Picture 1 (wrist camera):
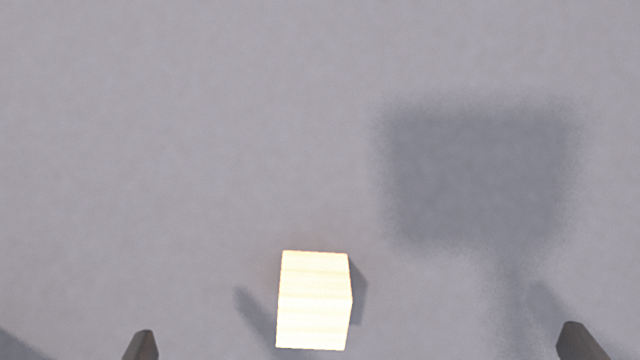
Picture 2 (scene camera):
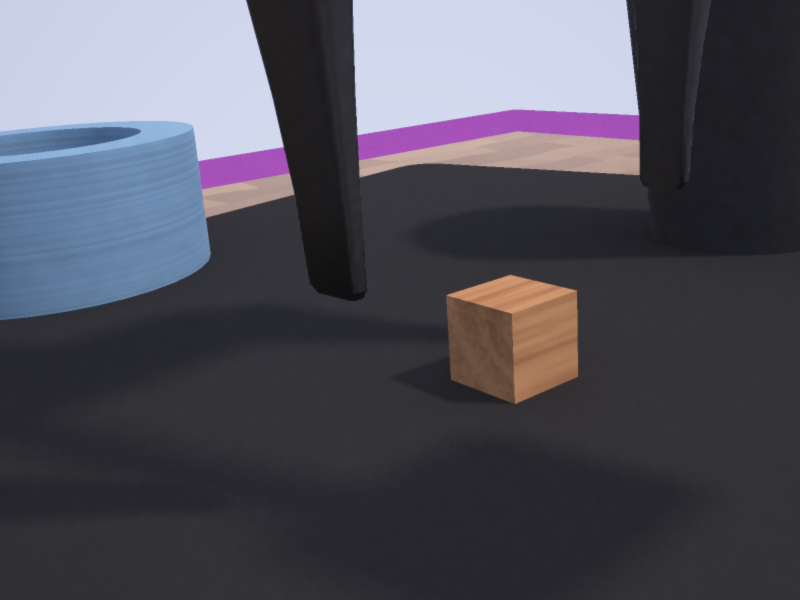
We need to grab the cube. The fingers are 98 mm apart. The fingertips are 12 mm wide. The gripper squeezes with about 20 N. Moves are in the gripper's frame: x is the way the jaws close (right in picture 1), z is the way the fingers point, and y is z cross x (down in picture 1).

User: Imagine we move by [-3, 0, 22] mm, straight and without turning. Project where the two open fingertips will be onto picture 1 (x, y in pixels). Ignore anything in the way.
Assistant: [168, 279] and [510, 272]

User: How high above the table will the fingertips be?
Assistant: 17 mm

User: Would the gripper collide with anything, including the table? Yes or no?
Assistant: No
